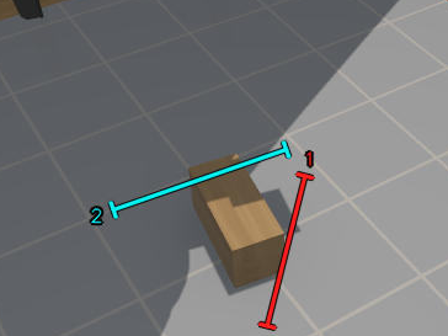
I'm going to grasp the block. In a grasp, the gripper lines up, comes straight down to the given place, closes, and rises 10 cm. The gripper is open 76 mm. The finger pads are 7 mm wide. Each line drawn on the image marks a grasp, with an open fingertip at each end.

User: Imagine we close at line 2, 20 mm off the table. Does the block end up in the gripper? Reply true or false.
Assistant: true
